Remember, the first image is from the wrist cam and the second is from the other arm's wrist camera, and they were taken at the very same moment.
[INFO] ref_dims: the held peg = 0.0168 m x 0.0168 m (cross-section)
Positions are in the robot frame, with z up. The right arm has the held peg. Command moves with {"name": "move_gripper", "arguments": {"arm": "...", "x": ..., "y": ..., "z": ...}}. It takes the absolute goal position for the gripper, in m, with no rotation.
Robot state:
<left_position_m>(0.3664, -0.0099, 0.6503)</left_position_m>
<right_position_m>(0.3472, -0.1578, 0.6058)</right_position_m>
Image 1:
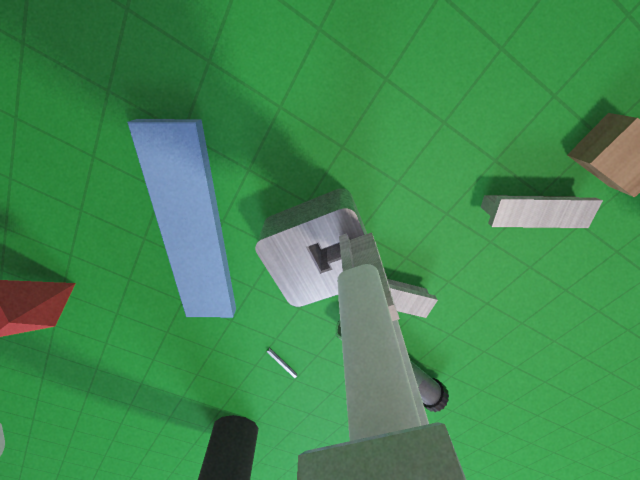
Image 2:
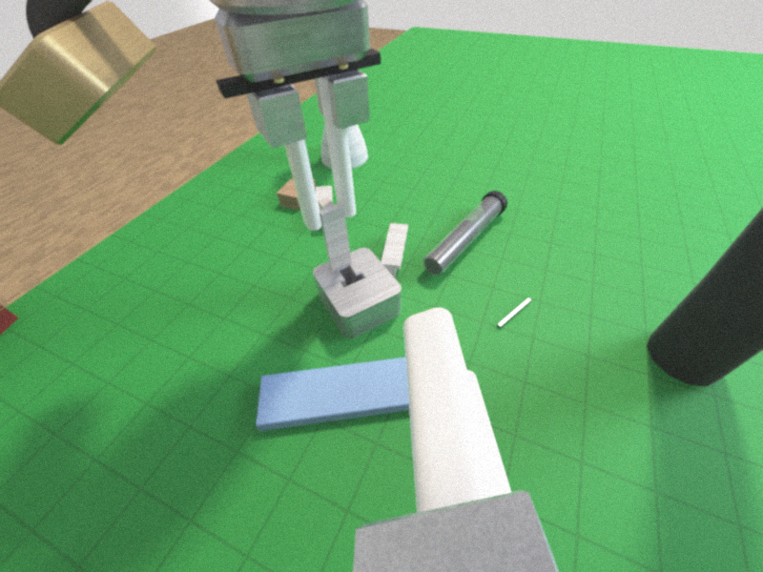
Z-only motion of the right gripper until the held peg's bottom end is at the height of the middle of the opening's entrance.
{"name": "move_gripper", "arguments": {"arm": "right", "x": 0.3472, "y": -0.1578, "z": 0.6048}}
